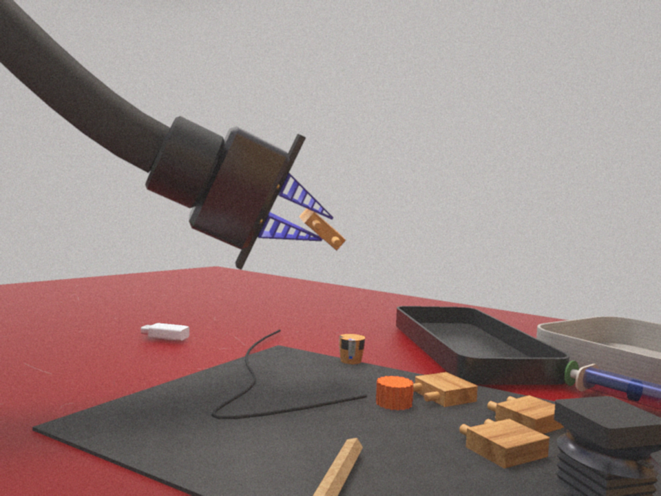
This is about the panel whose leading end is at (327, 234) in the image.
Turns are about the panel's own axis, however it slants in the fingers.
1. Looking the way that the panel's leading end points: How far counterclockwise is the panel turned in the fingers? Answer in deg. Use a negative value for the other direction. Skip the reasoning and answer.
+15
